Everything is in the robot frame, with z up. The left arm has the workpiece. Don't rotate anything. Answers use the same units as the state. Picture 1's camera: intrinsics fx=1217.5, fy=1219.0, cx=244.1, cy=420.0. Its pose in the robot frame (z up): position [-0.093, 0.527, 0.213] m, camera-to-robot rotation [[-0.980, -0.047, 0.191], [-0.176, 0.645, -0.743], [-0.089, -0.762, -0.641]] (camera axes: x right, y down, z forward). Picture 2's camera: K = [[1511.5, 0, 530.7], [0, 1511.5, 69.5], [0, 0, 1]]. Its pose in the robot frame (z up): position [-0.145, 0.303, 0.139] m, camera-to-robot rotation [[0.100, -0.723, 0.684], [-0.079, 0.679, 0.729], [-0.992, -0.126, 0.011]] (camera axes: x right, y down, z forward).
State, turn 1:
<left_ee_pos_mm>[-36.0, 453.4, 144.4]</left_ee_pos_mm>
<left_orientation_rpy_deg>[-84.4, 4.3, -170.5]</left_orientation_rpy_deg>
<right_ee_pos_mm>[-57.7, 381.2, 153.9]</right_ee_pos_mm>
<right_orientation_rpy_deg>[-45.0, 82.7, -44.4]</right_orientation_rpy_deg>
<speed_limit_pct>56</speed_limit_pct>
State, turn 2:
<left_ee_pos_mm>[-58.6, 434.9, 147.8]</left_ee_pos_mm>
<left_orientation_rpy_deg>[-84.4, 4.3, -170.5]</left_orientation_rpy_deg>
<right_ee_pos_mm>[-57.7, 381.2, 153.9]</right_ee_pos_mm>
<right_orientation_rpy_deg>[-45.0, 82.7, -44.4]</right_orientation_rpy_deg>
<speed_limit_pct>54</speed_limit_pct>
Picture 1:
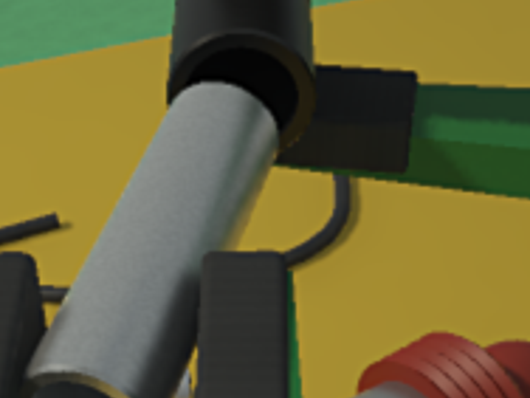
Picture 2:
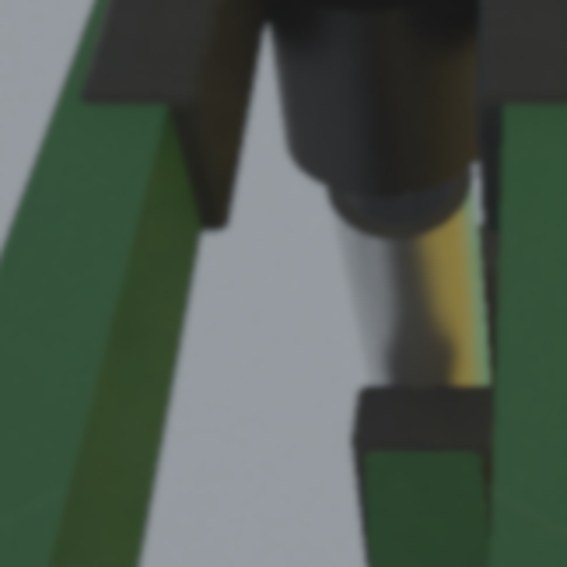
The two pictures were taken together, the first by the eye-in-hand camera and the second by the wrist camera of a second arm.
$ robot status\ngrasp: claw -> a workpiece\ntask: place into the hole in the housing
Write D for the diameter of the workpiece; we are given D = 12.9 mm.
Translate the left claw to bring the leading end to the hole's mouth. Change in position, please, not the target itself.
[-0.9, -7.1, 0.8]
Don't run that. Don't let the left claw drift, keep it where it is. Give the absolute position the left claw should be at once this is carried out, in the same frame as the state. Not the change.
[-58.6, 434.9, 147.8]
